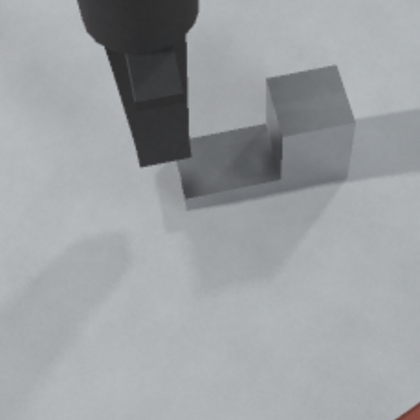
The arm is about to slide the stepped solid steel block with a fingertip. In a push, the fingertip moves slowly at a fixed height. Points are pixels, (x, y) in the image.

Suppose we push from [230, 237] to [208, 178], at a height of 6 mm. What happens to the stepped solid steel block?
It slides, and turns clockwise by about 25° (seen from above).
